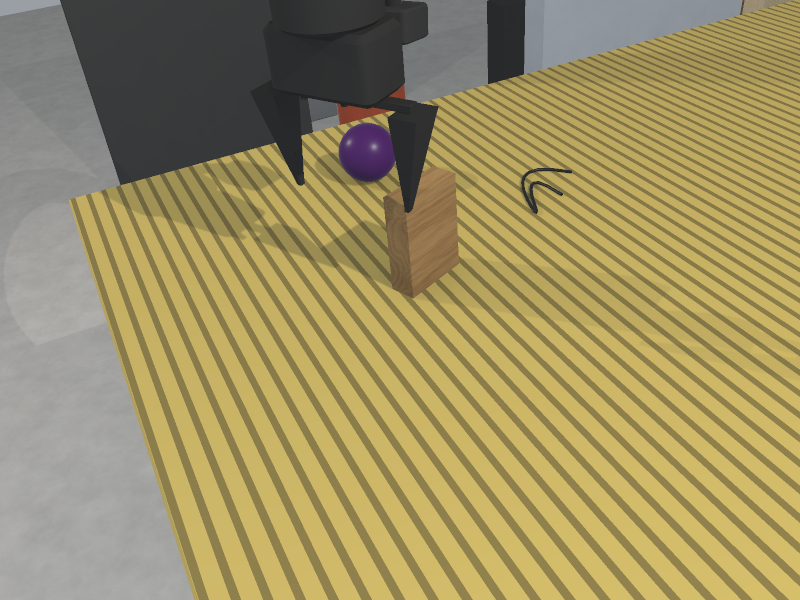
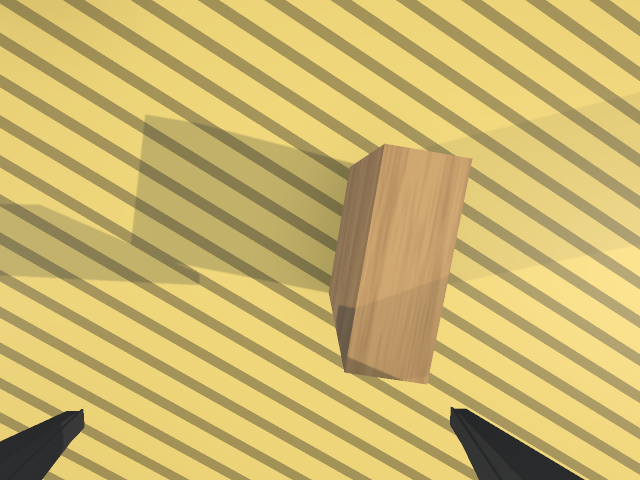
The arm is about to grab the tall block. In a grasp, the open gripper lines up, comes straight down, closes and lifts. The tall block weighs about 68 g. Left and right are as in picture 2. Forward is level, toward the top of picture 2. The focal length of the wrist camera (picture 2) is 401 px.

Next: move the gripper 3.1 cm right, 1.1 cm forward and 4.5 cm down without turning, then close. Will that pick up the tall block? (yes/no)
yes
